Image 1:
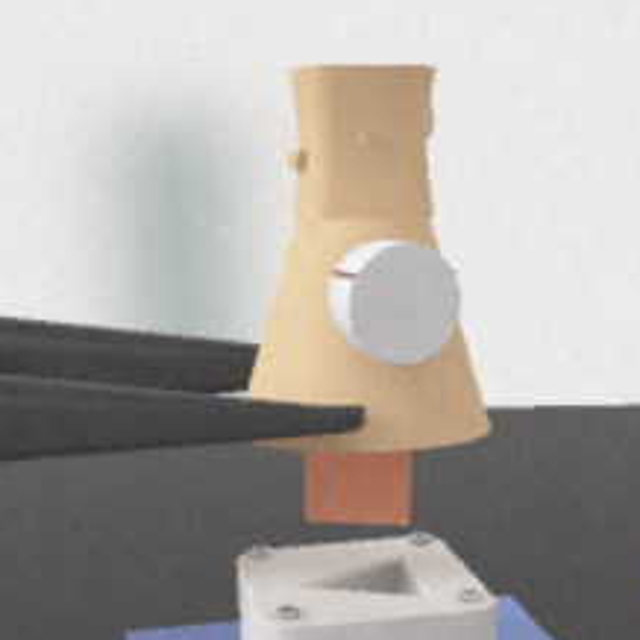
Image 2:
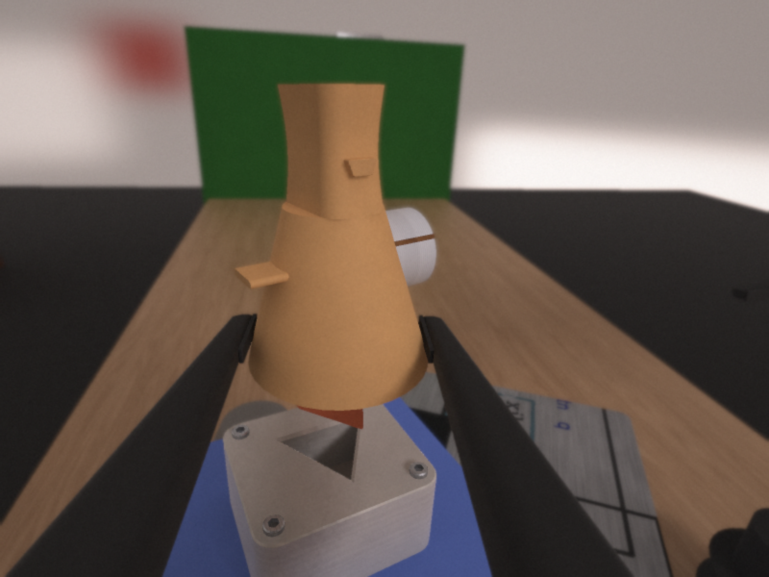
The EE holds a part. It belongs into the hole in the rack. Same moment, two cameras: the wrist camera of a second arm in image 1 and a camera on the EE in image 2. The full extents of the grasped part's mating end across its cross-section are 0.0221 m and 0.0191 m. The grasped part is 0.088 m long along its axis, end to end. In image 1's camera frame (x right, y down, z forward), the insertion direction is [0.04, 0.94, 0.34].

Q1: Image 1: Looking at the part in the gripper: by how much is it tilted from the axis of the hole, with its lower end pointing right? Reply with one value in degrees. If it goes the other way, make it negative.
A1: -1
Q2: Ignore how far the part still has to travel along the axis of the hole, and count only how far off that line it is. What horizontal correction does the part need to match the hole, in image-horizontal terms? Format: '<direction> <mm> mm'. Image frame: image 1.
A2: right 2.5 mm
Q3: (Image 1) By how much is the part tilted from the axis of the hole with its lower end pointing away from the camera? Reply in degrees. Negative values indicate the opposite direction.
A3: -2
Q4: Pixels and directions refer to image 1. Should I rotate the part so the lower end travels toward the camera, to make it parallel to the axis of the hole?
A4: No
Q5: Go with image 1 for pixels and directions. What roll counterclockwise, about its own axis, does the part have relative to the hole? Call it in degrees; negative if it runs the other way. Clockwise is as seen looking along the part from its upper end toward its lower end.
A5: 7
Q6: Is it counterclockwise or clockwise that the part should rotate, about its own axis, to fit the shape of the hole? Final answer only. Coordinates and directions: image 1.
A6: Clockwise
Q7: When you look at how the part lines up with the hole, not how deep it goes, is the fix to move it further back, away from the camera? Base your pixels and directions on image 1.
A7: Yes
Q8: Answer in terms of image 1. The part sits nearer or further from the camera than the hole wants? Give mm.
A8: Nearer, 2.6 mm.
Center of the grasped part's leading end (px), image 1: (363, 516)
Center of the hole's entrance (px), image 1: (376, 579)
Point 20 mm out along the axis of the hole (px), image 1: (374, 489)
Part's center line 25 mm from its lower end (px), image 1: (363, 397)
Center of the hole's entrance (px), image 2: (330, 442)
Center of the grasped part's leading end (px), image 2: (340, 407)
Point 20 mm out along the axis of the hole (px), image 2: (330, 389)
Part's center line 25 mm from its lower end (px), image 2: (337, 332)
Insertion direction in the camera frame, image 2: [-0.04, 0.92, 0.40]
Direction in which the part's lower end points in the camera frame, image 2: [-0.01, 0.92, 0.39]
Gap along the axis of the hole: 15.0 mm
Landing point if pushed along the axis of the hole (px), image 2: (340, 446)
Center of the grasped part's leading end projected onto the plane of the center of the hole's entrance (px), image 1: (365, 583)
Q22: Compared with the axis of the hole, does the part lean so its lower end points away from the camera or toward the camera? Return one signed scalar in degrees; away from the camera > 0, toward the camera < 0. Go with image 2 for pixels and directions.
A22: -1
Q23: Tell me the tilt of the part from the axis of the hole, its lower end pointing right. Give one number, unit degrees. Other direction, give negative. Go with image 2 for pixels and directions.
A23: 2
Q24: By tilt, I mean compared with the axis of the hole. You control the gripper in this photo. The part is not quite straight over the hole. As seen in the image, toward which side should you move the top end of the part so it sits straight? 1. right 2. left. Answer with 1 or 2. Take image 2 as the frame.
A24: 1
